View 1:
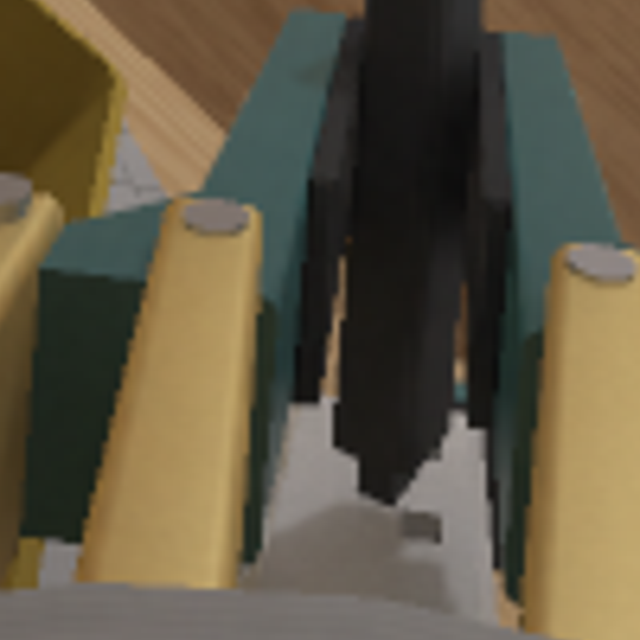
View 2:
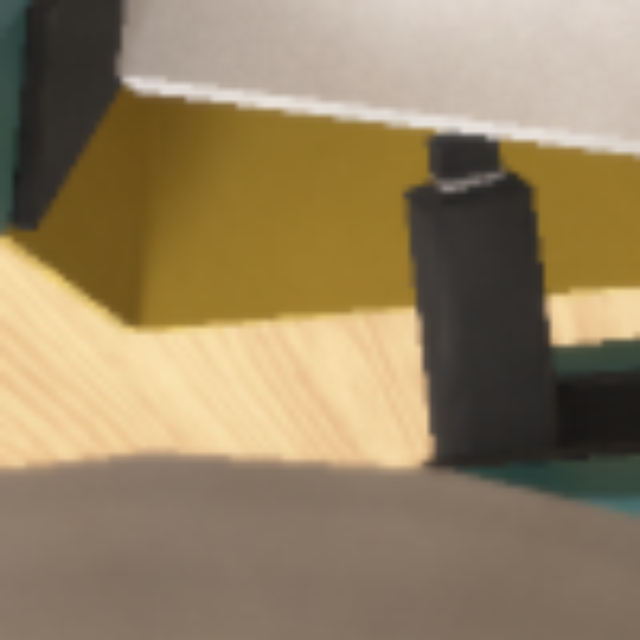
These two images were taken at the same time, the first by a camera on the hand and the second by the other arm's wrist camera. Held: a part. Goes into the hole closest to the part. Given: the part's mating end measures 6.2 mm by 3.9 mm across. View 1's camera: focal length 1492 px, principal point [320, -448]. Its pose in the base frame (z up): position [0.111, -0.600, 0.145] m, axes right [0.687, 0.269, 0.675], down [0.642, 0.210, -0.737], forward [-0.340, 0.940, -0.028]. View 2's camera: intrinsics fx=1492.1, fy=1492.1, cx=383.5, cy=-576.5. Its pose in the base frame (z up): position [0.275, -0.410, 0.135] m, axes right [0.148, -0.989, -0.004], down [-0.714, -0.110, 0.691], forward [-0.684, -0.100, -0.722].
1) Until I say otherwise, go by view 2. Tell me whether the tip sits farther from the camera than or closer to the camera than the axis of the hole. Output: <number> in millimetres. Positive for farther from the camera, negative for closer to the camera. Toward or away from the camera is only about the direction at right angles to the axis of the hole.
4

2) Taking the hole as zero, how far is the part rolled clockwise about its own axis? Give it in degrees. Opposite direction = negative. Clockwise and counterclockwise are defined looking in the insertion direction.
23

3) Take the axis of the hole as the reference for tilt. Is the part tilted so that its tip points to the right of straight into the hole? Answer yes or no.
no

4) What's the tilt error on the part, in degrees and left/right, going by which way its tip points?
12° left

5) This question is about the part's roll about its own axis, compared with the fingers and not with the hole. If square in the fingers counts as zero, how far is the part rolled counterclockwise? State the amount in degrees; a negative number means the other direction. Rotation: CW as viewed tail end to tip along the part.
-23
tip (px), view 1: [387, 484]
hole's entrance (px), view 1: [420, 526]
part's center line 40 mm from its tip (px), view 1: [419, 84]
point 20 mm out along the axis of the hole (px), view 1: [438, 306]
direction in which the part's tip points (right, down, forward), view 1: [-0.08, 1.00, 0.02]
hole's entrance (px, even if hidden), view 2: [470, 115]
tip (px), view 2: [461, 135]
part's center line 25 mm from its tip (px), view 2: [493, 409]
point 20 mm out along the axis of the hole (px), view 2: [451, 337]
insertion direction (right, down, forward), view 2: [0.09, -0.99, 0.14]
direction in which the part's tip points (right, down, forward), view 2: [-0.11, -0.98, 0.15]
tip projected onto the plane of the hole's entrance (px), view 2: [464, 104]
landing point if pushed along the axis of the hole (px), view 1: [385, 517]

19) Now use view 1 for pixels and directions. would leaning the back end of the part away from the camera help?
yes

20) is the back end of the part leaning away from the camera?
no
